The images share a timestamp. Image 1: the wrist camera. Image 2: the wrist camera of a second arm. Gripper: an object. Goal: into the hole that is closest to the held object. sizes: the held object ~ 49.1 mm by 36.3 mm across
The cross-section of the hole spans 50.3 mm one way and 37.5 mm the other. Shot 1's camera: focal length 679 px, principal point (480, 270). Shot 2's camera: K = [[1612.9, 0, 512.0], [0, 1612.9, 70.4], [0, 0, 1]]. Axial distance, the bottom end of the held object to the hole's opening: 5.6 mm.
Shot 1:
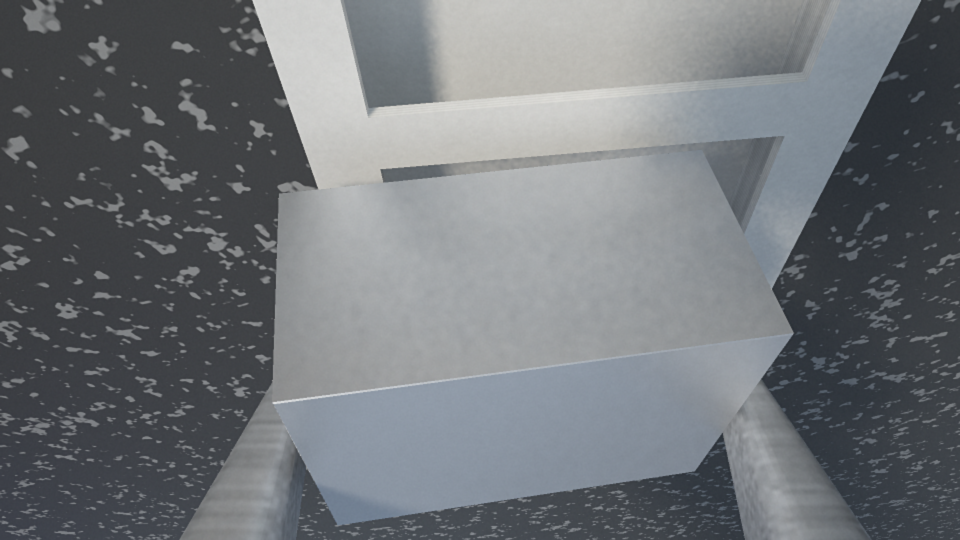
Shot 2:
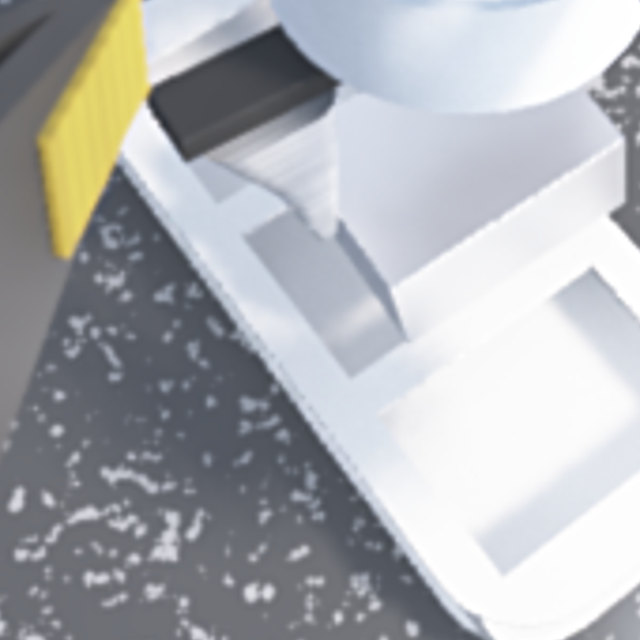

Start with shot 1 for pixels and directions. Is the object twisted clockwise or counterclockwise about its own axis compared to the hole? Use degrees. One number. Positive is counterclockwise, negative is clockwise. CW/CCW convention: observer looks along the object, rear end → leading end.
-3.3

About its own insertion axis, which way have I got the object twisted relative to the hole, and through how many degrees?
Clockwise, through 3.3 degrees.

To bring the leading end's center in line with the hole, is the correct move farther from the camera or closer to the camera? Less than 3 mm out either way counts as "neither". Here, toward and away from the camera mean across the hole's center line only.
Farther

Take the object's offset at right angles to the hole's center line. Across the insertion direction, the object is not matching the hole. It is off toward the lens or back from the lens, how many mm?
Toward the lens, 5.6 mm.

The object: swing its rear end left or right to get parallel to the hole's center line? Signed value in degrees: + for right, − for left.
-4.9

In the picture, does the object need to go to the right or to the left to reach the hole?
It needs to go to the right.

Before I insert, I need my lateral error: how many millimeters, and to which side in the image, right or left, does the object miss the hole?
11.6 mm, left
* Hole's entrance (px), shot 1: (573, 246)
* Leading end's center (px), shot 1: (492, 265)
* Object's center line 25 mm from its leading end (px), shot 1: (528, 438)
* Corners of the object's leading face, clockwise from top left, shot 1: (278, 192), (701, 149), (640, 316), (332, 355)
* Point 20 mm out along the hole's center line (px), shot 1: (596, 367)
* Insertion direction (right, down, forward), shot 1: [-0.07, -0.80, 0.60]
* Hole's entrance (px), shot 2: (402, 232)
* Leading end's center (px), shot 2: (465, 201)
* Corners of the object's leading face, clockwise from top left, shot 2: (308, 200), (517, 69), (625, 201), (409, 345)
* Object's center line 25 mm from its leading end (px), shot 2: (453, 140)
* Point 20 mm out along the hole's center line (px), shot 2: (397, 182)
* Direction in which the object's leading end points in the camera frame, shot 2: [0.06, 0.50, 0.86]
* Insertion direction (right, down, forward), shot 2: [-0.01, 0.55, 0.84]
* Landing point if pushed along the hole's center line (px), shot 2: (466, 214)
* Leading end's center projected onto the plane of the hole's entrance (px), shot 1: (489, 234)

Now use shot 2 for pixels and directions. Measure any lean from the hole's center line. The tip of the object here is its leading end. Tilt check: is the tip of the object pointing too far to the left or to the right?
right

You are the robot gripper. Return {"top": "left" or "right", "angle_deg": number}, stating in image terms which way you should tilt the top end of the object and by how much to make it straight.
{"top": "right", "angle_deg": 4.2}
